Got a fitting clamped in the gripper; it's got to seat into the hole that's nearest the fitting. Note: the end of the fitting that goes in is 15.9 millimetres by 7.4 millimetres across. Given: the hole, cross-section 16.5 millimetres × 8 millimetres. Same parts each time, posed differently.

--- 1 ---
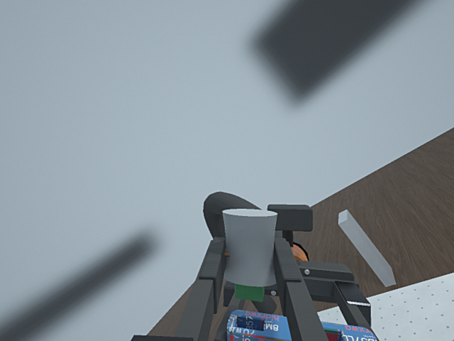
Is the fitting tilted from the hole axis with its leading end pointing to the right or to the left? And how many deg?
0 deg

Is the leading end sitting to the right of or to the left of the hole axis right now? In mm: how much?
0.0 mm

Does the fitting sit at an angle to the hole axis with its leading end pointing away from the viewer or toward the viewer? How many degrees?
0 deg

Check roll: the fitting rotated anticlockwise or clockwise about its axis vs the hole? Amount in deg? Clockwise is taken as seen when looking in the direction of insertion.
0 deg

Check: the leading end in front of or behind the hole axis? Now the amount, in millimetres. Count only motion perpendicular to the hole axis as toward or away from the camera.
In front, 0.1 mm

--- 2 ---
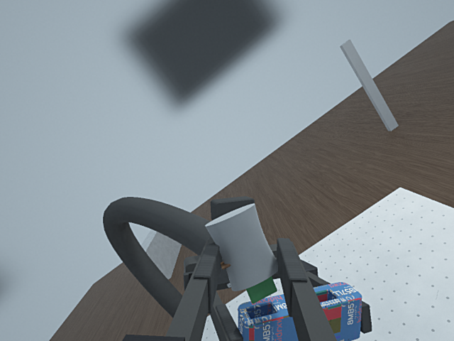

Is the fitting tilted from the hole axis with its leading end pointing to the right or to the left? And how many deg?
Right, 22 deg

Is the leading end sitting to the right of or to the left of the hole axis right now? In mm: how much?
Right, 1.0 mm

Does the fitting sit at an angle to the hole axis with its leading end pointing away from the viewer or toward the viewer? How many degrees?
Toward, 1 deg

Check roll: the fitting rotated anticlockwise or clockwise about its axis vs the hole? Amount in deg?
Clockwise, 6 deg

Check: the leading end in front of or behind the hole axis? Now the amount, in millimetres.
In front, 2.3 mm

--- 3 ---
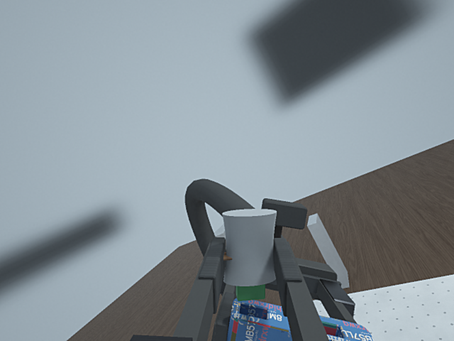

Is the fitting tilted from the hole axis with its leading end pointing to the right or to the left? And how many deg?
Right, 10 deg

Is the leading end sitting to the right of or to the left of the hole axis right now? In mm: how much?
Left, 3.5 mm

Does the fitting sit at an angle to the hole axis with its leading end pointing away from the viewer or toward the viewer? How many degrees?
0 deg

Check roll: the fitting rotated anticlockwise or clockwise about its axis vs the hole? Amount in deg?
Anticlockwise, 14 deg

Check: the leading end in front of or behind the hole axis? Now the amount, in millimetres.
In front, 2.1 mm
